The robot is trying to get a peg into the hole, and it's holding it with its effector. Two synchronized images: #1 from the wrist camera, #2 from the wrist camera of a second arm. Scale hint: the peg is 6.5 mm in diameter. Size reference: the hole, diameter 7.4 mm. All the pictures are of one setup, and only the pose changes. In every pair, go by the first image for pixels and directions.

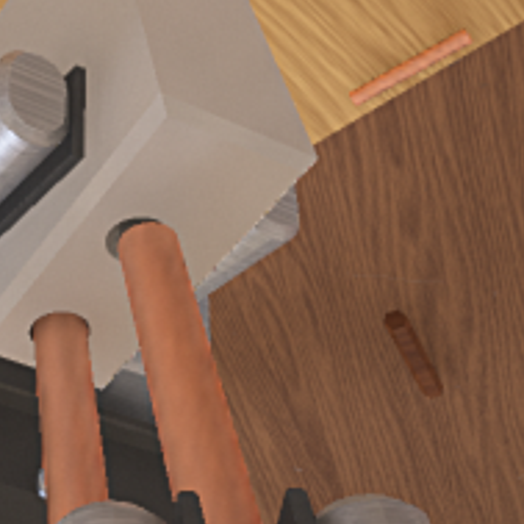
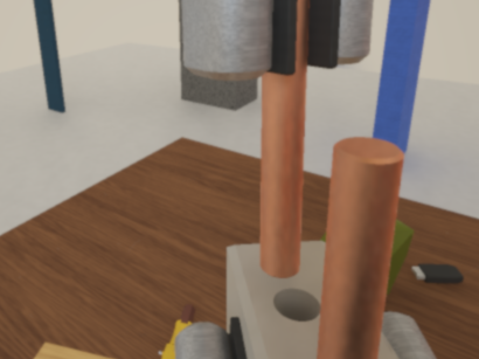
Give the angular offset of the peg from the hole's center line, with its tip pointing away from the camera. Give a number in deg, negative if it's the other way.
+2

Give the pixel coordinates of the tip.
(147, 242)

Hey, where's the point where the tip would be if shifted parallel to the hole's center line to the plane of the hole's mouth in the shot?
(141, 213)

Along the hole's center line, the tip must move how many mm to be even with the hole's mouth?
4.3 mm

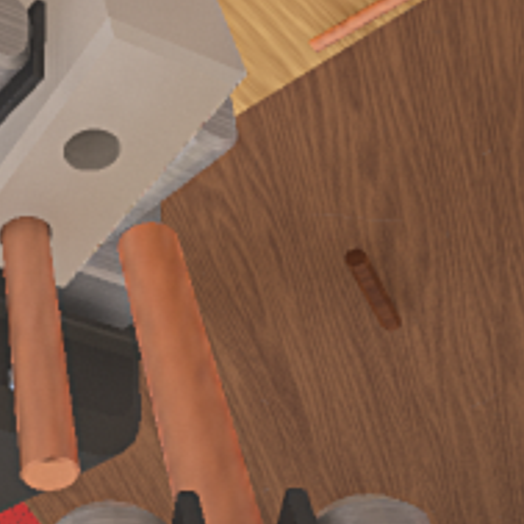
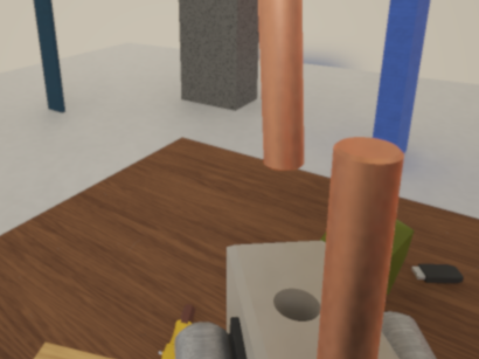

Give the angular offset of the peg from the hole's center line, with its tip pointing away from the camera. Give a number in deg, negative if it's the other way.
+5

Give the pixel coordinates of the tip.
(147, 242)

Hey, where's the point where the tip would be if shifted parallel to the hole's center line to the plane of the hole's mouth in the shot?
(116, 109)

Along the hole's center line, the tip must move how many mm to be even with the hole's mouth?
21.4 mm
